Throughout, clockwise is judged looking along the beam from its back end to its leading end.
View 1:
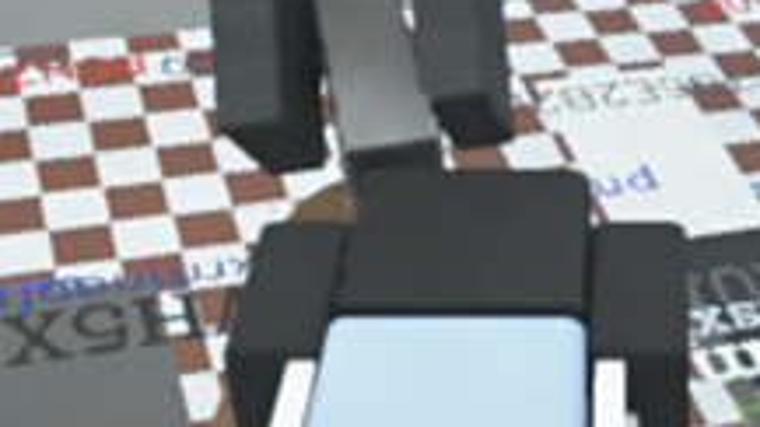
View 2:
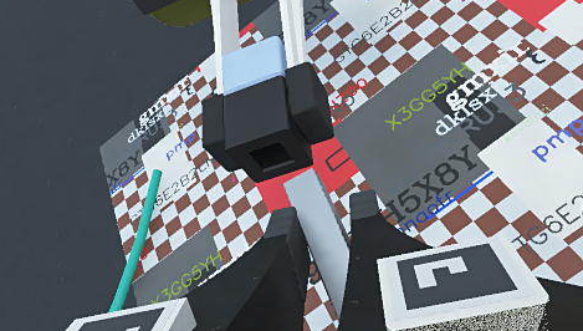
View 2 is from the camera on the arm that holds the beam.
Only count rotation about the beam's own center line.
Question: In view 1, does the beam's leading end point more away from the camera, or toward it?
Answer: toward

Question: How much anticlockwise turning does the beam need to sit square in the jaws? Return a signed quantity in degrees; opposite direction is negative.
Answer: -9
